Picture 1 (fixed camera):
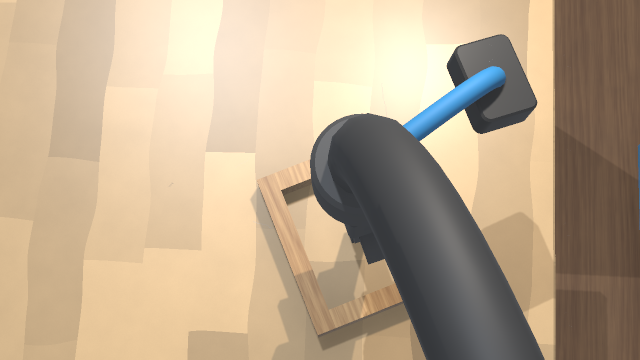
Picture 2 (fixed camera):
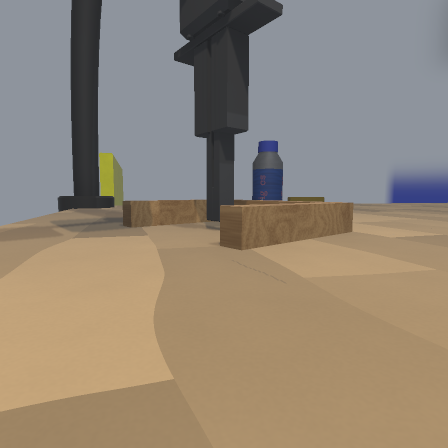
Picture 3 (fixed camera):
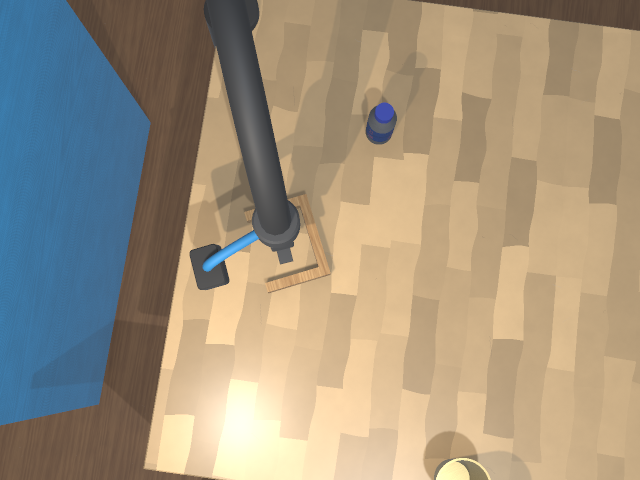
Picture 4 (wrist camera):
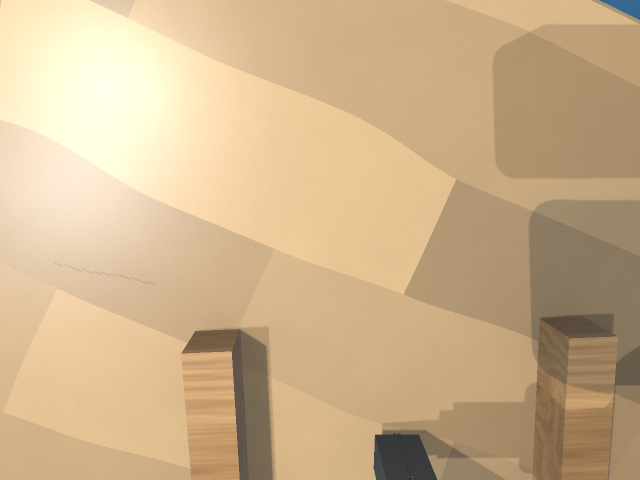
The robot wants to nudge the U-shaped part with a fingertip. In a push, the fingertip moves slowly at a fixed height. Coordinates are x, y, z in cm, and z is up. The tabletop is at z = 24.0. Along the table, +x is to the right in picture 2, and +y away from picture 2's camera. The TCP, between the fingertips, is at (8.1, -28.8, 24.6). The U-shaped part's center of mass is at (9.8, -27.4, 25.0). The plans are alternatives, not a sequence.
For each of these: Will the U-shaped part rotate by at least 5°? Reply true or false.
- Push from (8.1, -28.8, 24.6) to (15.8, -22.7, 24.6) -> false
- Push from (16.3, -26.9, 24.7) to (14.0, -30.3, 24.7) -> true
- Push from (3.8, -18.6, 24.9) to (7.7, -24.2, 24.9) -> false
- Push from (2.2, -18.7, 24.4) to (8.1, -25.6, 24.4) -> false
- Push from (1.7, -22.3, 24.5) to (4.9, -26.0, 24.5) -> true
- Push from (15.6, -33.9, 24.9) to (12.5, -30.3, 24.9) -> false
